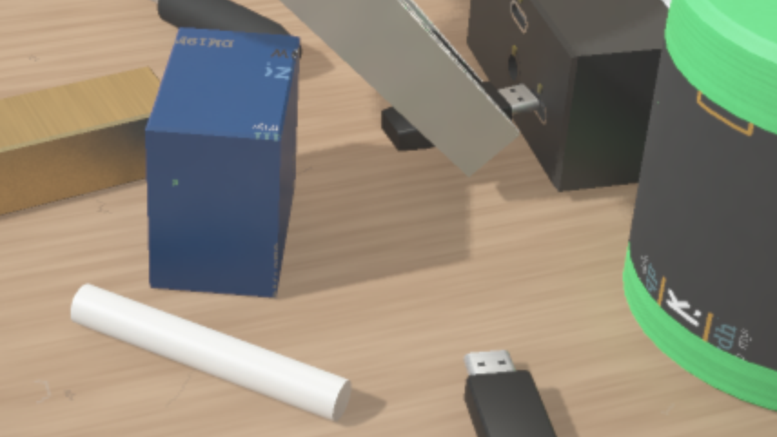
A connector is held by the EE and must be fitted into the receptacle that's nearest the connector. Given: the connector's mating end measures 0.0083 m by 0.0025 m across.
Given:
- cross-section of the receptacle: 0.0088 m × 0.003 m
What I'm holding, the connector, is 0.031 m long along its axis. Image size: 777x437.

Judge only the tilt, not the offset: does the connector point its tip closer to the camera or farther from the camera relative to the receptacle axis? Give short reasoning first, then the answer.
If it were straight, the connector would be seen about 70° from end-on
It's seen about 67° from end-on
Its back end leans 70 - 67 = 3° closer to the camera, so its tip points farther from the camera
Answer: farther
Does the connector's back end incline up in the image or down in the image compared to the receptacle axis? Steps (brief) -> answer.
Tip at (531, 96)
30 mm back along its center line: (396, 129)
If it were straight, that would be at (391, 109)
The difference has a component of 19.9 px down in the image
At about 4.96 px/mm, that's 19.9 / 4.96 = 4.0 mm
Its back end leans asin(4.0 / 30) = 8° that way, so its tip points up in the image
Answer: down
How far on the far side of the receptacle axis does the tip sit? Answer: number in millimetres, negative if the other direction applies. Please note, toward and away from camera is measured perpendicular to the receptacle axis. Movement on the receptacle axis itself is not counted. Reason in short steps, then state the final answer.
Tip at (531, 96), receptacle at (538, 106)
Gap along the axis ≈ 0.6 mm
Pushed straight in, it lands at (533, 96)
Its miss has a component of 3.3 px farther from the camera
Scale that way ≈ 1.68 px/mm
Offset = 3.3 / 1.68 = 2.0 mm
Answer: +2.0
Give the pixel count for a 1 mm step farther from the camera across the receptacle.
1.7
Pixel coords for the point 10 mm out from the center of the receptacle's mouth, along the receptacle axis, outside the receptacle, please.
(491, 110)
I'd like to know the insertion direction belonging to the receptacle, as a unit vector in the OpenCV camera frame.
[0.97, -0.09, 0.21]
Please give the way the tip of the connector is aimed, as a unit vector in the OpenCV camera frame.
[0.94, -0.21, 0.27]
